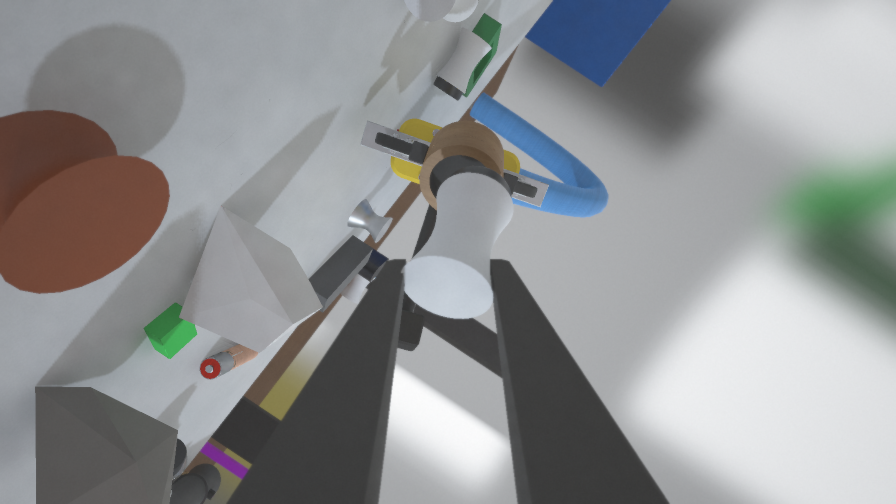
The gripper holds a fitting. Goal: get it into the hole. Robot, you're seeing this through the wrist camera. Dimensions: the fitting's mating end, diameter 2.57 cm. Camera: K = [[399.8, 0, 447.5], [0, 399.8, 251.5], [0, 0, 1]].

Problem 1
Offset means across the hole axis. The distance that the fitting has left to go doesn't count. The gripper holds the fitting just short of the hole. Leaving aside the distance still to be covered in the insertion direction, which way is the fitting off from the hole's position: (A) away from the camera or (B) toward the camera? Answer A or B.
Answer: B
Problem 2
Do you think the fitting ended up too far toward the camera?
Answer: Yes
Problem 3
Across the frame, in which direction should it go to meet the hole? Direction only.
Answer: left
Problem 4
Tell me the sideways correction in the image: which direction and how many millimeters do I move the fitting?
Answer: Left, 7.7 mm
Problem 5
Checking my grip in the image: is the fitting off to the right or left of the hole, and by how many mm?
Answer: Right, 7.7 mm
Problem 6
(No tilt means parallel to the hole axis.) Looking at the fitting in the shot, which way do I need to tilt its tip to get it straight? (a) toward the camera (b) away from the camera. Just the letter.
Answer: b
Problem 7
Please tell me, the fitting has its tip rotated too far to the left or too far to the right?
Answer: Too far to the right.
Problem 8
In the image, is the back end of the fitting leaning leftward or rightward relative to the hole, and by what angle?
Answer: Leftward, 7°
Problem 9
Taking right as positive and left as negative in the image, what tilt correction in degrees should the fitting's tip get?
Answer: -7°
